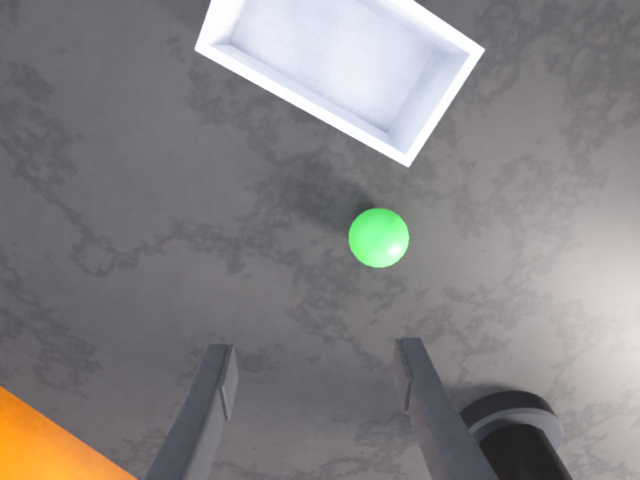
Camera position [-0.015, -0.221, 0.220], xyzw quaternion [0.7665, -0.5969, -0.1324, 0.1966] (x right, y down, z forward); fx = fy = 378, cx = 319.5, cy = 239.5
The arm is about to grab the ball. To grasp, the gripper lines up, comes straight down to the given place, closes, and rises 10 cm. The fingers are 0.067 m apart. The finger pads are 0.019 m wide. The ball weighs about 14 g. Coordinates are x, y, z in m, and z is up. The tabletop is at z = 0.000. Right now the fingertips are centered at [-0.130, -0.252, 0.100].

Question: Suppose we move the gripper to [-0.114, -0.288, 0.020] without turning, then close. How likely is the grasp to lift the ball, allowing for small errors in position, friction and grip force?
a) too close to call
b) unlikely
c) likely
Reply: c

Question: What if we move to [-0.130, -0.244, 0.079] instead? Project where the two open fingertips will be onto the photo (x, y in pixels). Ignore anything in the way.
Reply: [226, 325] and [368, 320]

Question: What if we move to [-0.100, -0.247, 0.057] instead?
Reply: [249, 250] and [385, 246]

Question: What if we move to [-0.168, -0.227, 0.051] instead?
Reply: [196, 339] and [312, 335]
